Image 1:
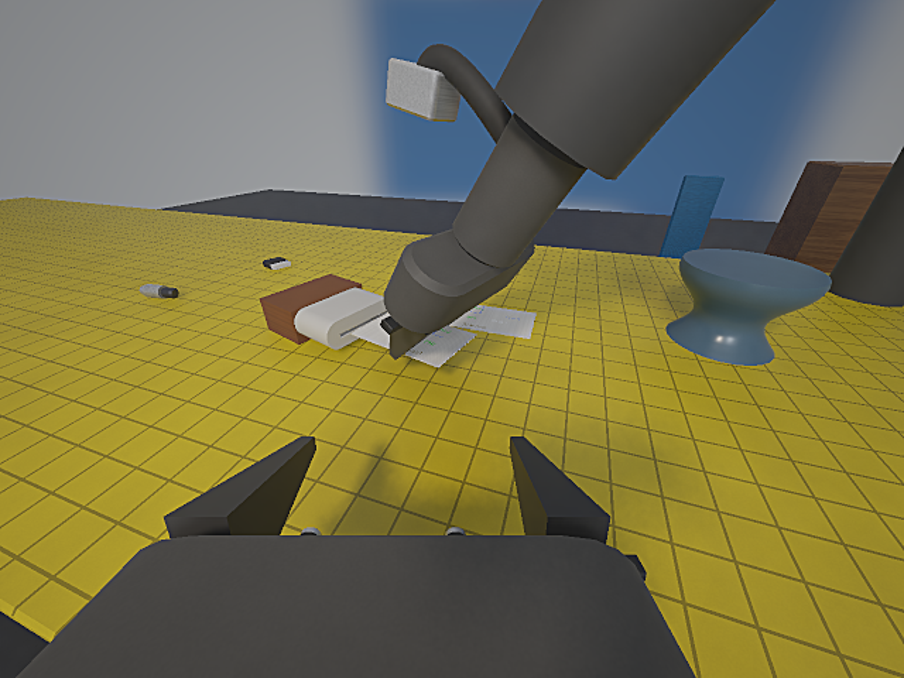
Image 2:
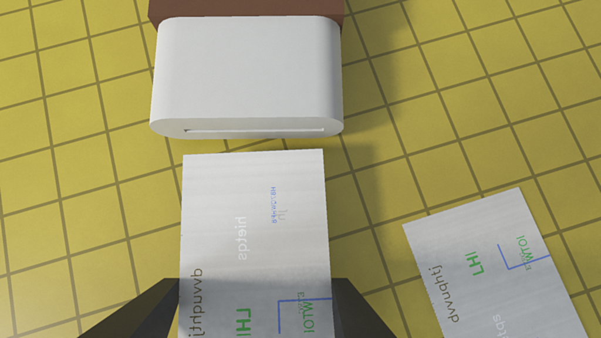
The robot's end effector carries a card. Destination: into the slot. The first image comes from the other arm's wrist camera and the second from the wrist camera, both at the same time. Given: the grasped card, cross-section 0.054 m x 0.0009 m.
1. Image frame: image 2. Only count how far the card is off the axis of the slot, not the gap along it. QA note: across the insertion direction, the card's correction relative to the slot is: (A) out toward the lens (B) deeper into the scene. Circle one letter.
B
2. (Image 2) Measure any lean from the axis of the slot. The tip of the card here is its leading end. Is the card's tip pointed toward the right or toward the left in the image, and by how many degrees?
Toward the left, 2°
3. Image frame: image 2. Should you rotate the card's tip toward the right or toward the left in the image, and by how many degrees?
Toward the right, 2°
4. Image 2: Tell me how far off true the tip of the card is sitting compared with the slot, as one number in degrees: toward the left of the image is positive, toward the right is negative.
2°
